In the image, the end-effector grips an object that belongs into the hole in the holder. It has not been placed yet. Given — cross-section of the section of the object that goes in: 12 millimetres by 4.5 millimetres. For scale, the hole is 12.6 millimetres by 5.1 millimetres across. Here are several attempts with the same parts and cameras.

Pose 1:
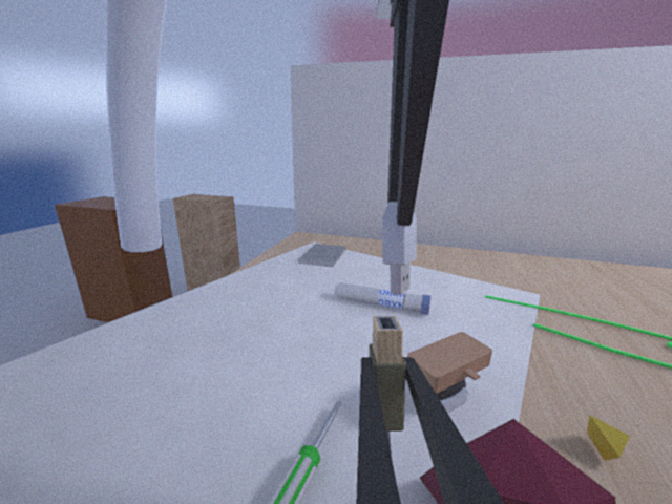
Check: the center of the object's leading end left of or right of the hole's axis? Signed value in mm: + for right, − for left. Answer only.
5.0
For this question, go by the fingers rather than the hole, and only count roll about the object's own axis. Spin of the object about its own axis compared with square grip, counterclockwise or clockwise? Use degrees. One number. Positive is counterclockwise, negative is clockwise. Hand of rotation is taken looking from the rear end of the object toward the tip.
-29
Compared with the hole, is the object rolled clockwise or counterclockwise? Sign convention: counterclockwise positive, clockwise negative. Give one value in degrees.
-29
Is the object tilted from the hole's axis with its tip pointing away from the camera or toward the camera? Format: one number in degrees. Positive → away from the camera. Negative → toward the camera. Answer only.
-1
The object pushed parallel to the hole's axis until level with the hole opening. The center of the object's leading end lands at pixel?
(399, 322)
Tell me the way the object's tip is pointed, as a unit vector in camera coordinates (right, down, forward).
[0.03, 0.99, 0.11]

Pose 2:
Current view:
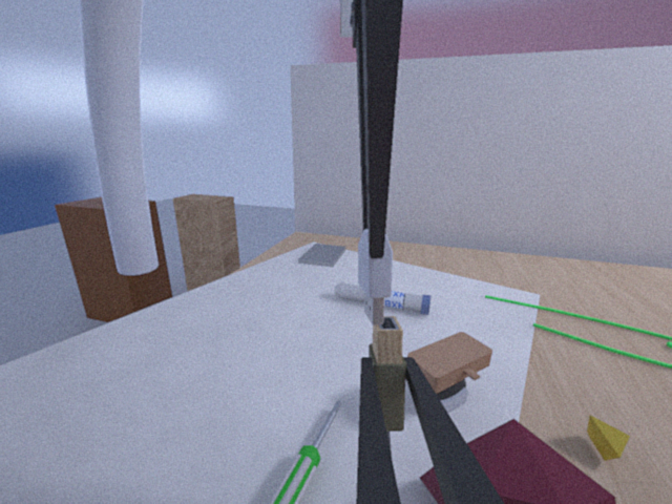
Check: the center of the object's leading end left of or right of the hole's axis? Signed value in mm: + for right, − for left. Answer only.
-5.4
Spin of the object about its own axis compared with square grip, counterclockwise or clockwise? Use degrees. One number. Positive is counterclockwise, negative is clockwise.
10
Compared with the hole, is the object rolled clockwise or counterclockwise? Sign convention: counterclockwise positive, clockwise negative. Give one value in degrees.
11
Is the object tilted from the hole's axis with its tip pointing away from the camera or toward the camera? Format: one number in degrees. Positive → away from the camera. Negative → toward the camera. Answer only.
8
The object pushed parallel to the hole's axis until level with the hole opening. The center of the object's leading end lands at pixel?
(373, 322)
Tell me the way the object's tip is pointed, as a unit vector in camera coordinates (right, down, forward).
[0.02, 0.96, 0.27]

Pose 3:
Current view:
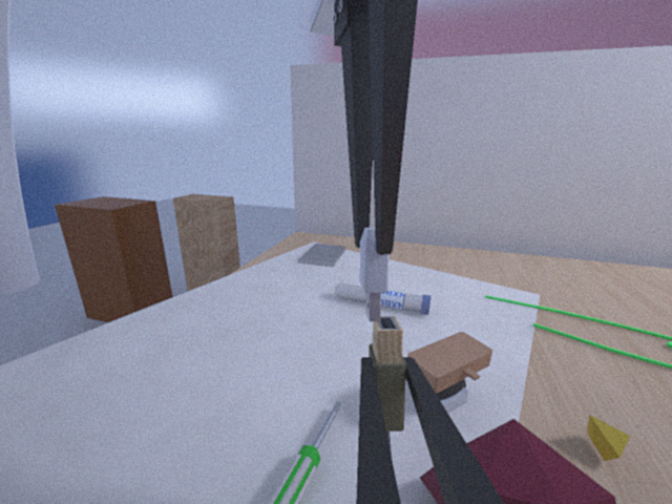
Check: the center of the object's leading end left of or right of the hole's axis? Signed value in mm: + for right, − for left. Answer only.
-5.8
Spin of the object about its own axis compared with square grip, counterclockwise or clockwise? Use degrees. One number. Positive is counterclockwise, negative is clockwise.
-15
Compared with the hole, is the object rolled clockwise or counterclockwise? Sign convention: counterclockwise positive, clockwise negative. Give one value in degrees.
2
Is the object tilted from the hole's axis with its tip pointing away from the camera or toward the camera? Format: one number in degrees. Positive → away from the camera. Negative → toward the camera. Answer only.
1
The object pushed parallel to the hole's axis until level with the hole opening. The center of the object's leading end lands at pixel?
(372, 323)
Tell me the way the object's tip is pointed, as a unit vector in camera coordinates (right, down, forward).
[0.00, 0.99, 0.14]

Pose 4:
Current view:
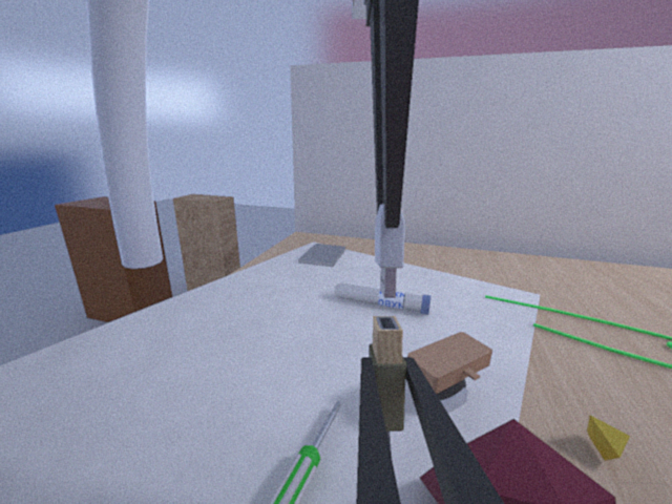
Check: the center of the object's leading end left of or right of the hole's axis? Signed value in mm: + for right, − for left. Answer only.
0.0
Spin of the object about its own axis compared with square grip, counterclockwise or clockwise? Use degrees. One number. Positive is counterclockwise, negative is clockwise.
0
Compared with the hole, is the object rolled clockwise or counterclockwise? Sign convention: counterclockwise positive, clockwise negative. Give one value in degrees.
0
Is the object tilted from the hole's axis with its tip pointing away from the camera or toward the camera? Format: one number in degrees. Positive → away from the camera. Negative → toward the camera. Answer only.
0
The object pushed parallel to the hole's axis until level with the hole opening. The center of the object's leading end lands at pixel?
(386, 322)
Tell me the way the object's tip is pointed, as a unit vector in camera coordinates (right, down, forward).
[0.00, 0.99, 0.13]

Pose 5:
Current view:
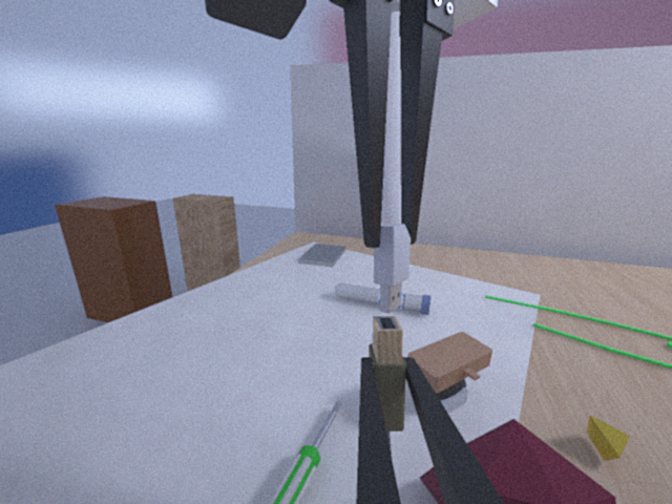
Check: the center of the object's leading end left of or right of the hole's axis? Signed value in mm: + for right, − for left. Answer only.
1.4
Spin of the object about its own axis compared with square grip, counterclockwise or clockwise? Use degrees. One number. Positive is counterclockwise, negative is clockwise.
17
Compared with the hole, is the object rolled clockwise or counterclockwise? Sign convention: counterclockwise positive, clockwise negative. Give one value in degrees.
-35
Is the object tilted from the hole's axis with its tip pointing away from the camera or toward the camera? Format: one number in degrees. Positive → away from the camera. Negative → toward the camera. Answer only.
3
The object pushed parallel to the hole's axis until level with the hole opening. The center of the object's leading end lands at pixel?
(390, 316)
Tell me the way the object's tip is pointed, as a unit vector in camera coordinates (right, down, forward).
[0.00, 0.98, 0.18]

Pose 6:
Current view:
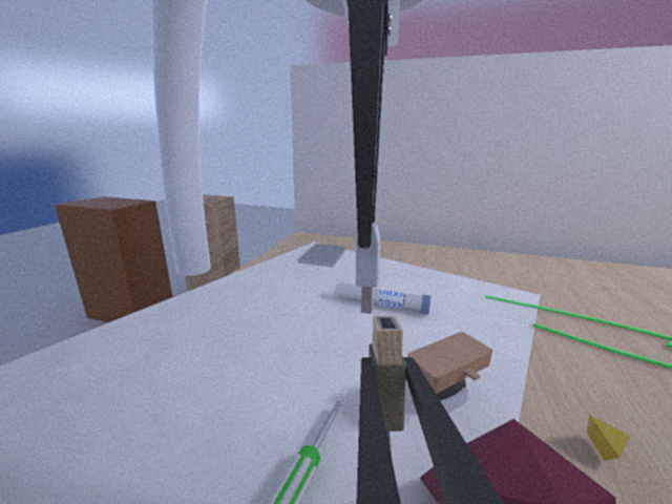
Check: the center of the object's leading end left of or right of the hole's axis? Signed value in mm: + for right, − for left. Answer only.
-8.2
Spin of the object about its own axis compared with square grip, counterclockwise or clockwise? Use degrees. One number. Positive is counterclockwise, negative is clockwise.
0
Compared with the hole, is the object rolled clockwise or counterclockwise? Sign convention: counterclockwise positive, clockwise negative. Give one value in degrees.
-9
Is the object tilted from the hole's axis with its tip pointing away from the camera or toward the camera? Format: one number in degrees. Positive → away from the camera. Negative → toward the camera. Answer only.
5
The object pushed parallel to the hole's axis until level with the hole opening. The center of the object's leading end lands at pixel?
(367, 317)
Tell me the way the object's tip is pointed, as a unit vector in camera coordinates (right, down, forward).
[0.00, 0.98, 0.21]

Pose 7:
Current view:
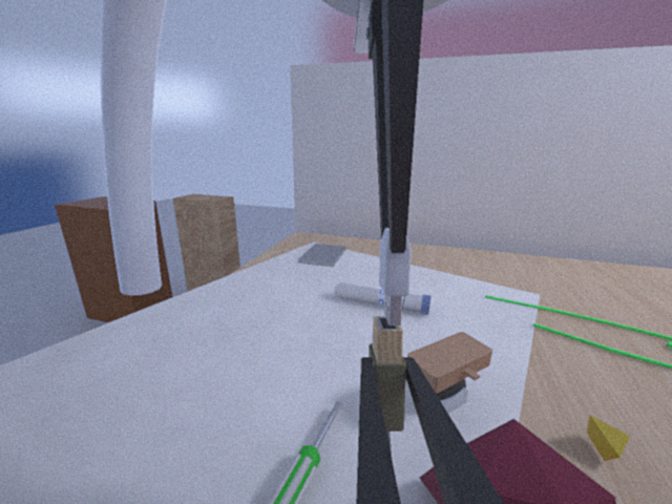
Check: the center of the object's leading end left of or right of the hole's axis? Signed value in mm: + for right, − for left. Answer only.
2.1
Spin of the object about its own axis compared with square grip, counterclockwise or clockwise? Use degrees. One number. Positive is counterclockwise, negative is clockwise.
0
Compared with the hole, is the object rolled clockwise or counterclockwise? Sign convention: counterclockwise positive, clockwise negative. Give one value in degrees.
0
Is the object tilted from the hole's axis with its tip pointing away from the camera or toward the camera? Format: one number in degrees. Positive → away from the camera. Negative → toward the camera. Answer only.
1
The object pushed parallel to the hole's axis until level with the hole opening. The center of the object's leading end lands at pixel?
(392, 326)
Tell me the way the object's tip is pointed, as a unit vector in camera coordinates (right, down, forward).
[0.00, 0.99, 0.15]

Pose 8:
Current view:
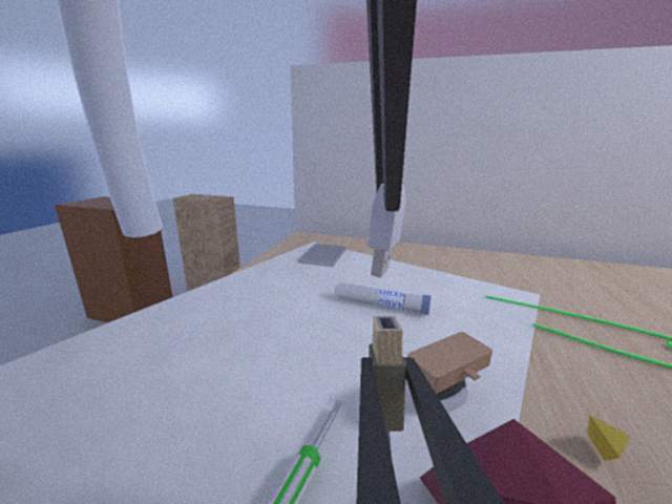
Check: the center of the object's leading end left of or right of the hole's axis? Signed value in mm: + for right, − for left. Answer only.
-3.2
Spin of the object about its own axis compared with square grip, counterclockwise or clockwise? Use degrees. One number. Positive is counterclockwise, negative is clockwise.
-24
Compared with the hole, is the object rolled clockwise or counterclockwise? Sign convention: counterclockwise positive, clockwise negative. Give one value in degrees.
-23
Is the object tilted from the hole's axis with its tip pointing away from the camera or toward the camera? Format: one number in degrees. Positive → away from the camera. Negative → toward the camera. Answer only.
13
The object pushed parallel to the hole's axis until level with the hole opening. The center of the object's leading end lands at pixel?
(379, 319)
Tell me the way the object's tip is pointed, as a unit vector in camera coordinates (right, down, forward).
[-0.08, 0.93, 0.36]
